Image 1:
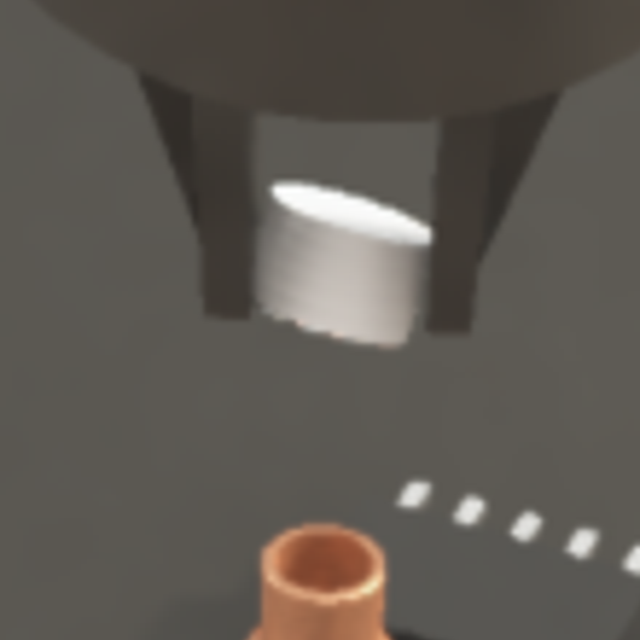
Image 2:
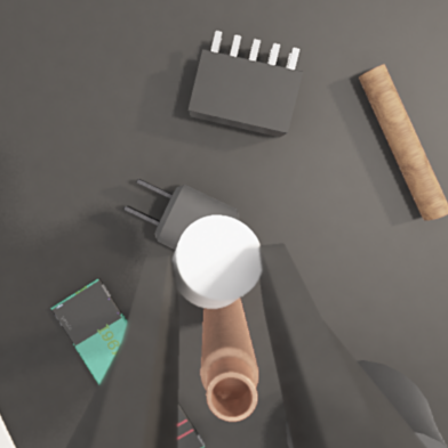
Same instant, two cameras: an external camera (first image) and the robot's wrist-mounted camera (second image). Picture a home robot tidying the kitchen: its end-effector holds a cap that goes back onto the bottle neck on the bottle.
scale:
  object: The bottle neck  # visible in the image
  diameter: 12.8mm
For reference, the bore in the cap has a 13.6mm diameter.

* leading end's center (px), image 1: x=325, y=316
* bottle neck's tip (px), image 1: x=324, y=561
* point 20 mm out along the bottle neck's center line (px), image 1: x=331, y=406
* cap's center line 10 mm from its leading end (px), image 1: x=351, y=229
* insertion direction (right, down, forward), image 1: [-0.07, 0.71, 0.70]
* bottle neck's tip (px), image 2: x=231, y=397
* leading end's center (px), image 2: x=210, y=269
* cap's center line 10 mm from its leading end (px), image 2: x=218, y=258
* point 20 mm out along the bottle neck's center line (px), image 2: x=236, y=443
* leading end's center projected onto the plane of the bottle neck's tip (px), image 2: x=210, y=263
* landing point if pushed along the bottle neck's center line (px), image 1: x=323, y=368
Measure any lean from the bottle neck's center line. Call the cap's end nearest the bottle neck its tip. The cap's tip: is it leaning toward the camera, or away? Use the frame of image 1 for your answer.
toward
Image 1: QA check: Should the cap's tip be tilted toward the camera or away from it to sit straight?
The tip should be tilted 23° away from the camera.
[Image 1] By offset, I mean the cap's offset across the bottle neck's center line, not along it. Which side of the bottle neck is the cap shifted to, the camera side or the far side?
The far side, 35 mm.
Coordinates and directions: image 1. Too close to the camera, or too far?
Too far.
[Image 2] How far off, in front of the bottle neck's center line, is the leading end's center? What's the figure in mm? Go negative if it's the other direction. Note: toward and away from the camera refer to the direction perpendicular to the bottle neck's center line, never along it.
35
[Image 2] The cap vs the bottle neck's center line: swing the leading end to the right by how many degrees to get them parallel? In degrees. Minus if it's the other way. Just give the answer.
12
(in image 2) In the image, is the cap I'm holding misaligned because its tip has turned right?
No
